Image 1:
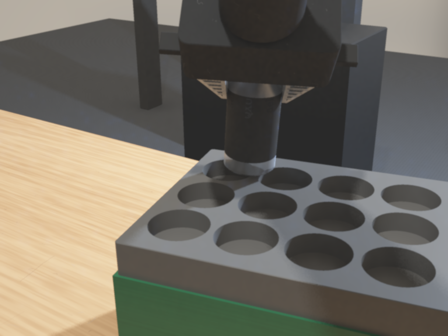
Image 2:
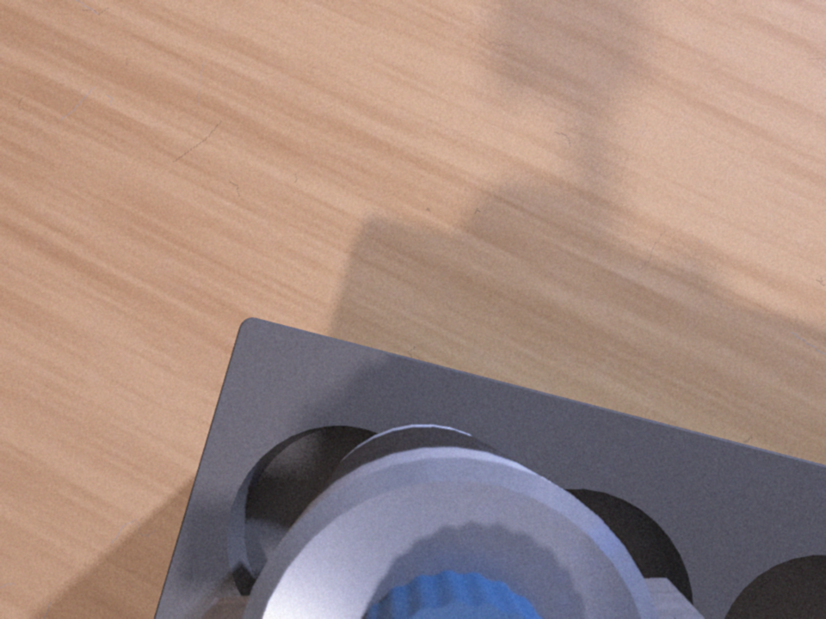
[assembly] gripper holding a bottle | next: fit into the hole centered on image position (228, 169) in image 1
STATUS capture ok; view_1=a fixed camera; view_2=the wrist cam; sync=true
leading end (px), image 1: (249, 164)
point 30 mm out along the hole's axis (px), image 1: (228, 135)
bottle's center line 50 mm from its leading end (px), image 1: (253, 107)
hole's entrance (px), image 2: (336, 537)
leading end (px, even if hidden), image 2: (422, 535)
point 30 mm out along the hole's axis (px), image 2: (312, 557)
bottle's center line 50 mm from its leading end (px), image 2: (436, 600)
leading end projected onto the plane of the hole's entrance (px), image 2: (423, 532)
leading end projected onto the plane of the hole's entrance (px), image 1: (249, 170)
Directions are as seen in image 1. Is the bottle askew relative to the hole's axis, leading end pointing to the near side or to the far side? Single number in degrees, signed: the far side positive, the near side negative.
4
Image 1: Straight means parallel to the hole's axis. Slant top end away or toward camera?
away
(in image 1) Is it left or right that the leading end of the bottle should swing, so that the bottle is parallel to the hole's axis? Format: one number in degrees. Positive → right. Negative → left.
3
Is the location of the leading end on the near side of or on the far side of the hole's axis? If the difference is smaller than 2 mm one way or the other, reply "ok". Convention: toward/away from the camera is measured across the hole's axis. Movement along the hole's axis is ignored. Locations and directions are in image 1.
ok
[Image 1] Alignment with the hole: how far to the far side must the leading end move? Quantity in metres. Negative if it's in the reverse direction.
0.001
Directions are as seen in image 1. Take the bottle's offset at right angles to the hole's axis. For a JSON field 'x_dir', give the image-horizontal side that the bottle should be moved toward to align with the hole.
left
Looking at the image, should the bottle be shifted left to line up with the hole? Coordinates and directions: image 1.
Yes
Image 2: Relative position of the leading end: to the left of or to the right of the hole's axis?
right
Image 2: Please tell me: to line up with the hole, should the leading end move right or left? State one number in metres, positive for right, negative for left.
-0.017
